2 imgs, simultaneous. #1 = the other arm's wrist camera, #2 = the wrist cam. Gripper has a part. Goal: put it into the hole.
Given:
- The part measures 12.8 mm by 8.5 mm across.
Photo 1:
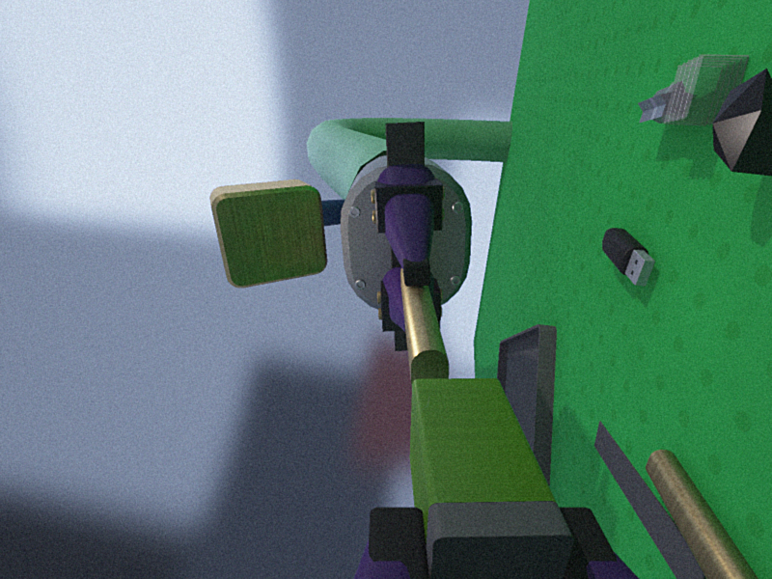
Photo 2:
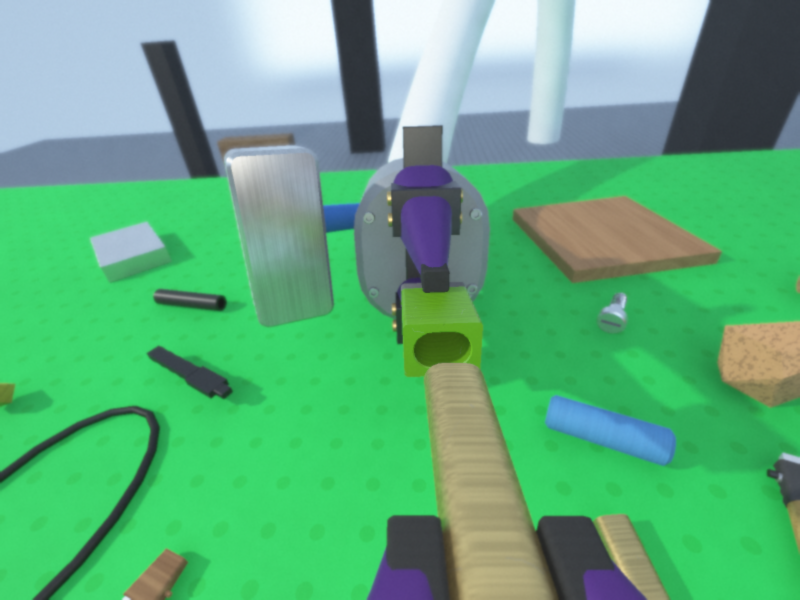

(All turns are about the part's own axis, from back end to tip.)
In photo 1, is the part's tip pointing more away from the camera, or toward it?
toward
